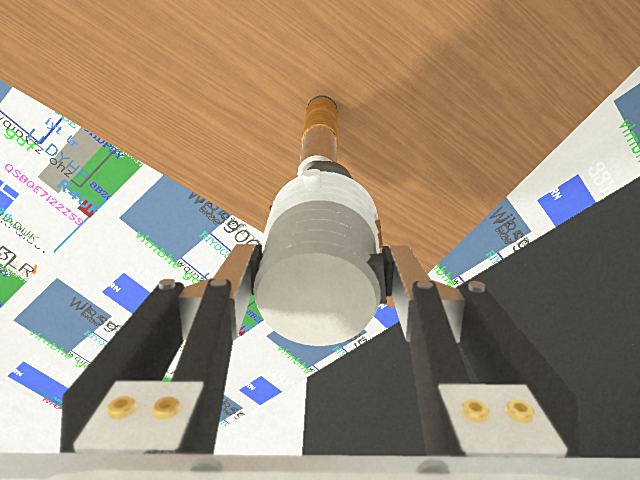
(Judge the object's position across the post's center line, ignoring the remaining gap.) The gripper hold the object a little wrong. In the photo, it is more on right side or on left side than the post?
Right side
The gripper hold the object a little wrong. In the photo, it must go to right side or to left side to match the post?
Left side
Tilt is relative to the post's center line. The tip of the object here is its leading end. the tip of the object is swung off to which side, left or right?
right
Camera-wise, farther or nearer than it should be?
Nearer
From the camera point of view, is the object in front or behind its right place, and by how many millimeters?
In front, 2.3 mm
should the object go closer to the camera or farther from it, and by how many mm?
farther from the camera, 2.3 mm
